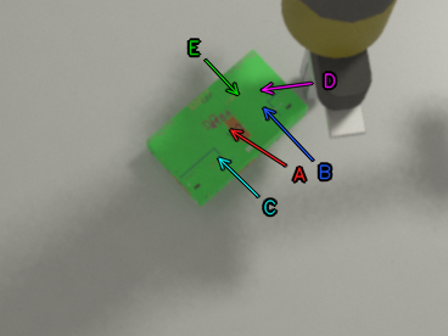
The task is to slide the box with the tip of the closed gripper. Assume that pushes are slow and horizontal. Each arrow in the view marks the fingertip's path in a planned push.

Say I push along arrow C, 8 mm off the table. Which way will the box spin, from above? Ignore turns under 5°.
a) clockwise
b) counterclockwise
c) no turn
a
